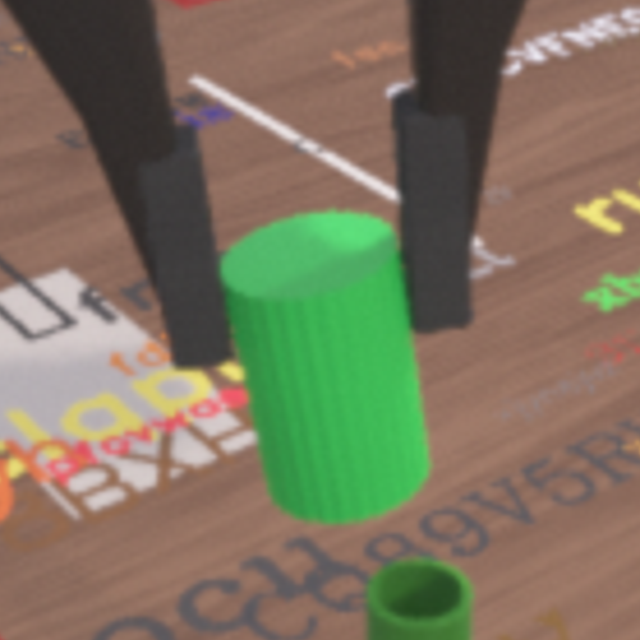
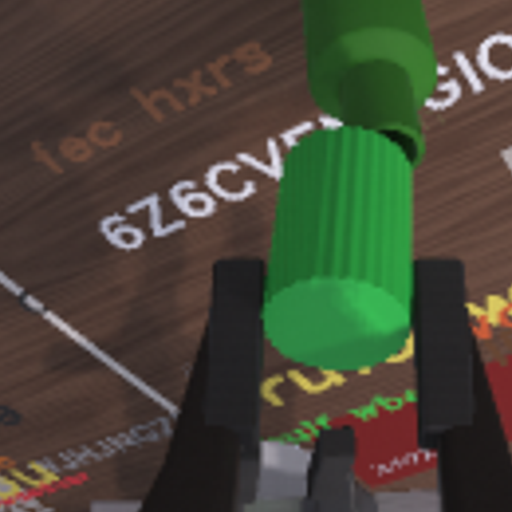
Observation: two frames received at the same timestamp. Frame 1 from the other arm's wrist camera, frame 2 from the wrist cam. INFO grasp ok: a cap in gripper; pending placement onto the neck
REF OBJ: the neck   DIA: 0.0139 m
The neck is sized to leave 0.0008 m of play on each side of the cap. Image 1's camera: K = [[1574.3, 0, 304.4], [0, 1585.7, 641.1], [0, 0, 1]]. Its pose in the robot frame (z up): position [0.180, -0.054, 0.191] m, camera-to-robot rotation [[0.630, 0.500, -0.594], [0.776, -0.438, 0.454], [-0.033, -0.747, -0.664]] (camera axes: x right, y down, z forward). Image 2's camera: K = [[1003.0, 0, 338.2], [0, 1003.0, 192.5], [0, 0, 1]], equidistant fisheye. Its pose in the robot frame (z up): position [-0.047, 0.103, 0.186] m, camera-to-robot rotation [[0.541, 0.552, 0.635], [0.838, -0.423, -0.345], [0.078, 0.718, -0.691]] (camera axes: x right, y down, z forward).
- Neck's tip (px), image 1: [419, 591]
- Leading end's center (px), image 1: [348, 474]
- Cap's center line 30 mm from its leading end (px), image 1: [308, 258]
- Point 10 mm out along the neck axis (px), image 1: [420, 529]
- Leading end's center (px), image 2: [347, 175]
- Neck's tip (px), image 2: [385, 153]
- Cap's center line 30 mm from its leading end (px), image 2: [336, 323]
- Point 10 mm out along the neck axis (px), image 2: [392, 195]
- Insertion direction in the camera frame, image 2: [-0.08, -0.72, 0.69]
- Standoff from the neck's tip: 13 mm
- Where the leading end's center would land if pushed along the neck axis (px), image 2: [340, 120]
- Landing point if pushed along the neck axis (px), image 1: [349, 556]
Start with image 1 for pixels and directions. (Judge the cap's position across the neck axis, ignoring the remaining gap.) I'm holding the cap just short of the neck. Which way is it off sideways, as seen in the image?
Left.
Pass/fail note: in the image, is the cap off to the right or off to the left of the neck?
Off to the left
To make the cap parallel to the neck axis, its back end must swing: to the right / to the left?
Right
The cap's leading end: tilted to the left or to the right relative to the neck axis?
Right
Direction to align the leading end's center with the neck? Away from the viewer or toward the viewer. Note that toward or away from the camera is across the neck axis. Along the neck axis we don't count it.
Toward
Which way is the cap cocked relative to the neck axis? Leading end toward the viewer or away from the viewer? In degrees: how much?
Toward, 1°
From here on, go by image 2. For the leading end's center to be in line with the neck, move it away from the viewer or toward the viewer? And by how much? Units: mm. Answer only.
Away, 9 mm
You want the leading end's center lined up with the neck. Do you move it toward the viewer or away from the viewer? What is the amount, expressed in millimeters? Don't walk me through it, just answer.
Away, 9 mm
